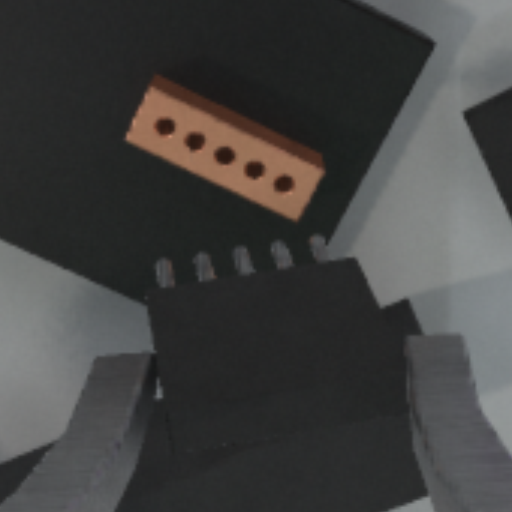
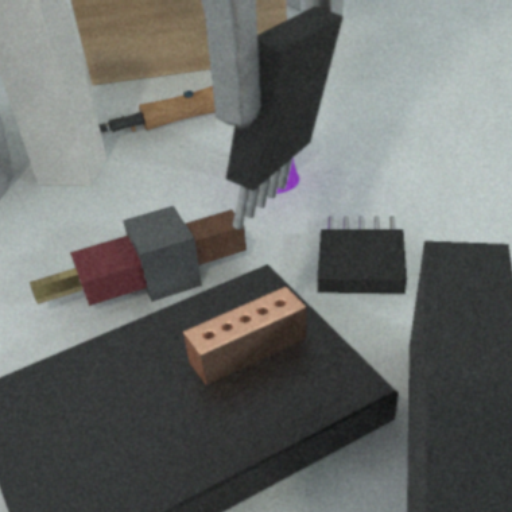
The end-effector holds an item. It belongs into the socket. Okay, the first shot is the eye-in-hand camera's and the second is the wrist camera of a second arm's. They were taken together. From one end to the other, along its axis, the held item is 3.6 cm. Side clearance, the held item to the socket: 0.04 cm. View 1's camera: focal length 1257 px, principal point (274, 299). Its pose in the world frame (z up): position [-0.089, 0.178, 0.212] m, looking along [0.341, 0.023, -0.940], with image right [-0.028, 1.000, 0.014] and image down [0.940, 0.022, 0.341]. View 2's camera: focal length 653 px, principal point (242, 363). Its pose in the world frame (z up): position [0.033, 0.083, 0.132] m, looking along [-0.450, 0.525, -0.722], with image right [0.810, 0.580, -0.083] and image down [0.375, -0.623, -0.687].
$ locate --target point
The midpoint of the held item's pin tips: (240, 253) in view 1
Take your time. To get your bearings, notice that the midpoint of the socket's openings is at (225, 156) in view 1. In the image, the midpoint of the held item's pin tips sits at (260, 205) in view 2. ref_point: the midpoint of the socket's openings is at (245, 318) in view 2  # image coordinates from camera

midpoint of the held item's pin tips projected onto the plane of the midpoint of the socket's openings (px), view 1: (242, 189)
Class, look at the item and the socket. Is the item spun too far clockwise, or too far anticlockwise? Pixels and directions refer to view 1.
anticlockwise
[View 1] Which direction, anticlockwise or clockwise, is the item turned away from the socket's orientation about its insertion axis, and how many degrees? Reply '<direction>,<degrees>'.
anticlockwise,32
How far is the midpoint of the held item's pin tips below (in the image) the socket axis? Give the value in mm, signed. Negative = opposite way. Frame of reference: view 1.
+5.3
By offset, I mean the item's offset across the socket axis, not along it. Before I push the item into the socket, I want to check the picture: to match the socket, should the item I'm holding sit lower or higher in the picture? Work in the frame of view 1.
higher
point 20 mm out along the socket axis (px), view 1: (221, 189)
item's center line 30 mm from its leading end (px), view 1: (281, 383)
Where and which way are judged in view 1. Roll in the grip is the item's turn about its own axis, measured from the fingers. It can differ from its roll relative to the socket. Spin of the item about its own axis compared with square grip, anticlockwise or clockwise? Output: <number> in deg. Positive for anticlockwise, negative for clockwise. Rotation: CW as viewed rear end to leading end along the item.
-1
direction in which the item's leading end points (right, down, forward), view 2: [-0.17, 0.70, 0.70]
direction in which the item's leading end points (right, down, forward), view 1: [-0.17, -0.51, 0.84]
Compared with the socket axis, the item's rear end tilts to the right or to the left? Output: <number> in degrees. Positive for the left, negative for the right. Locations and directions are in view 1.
-9
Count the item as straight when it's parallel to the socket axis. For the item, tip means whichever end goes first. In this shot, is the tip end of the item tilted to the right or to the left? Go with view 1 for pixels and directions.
It's tilted to the left.
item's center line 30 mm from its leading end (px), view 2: (292, 59)
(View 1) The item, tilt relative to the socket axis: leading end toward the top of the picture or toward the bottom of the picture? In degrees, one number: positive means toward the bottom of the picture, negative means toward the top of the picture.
-11
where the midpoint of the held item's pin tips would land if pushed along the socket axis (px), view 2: (269, 318)
